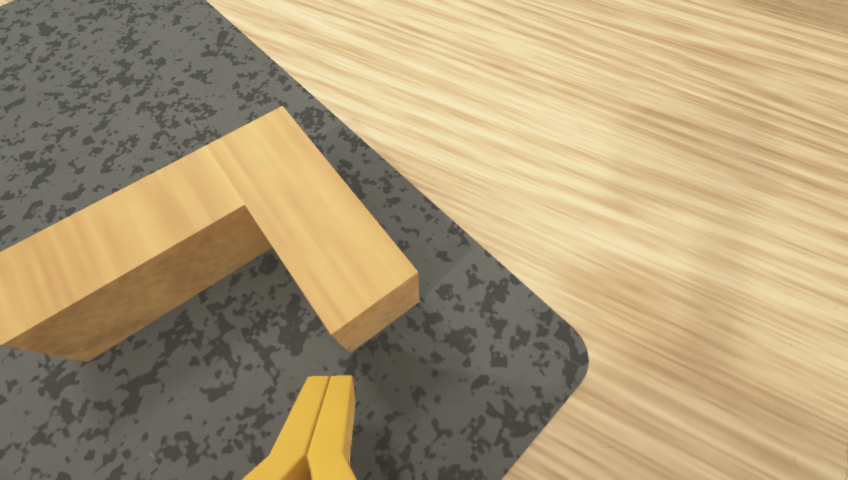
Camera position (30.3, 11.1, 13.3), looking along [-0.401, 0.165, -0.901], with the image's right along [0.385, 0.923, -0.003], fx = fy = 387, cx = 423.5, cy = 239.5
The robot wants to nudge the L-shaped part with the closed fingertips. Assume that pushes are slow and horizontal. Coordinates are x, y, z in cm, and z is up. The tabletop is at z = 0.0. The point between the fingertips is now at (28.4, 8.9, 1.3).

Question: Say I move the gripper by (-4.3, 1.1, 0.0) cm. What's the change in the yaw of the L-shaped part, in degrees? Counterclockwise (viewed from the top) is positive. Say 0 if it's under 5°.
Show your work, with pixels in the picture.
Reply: The push goes from (331, 390) to (327, 252).
In the picture, it goes mostly up.
The center of mass is at (237, 238).
The push's line passes right of the center of mass.
Pushing up, right of the center of mass, turns it counterclockwise.
Answer: 21

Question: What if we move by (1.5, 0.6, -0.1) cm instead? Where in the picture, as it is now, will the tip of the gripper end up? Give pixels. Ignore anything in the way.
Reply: (368, 433)

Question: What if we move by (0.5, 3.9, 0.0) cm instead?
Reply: (459, 352)
